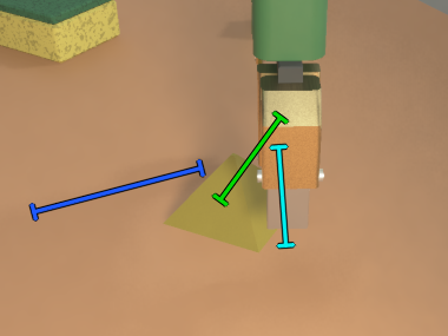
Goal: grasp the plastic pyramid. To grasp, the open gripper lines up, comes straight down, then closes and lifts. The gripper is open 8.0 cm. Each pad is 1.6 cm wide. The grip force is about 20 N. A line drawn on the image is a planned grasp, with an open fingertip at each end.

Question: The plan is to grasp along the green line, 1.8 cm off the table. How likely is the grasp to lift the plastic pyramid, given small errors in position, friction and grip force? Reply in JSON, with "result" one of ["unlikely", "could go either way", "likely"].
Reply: {"result": "unlikely"}
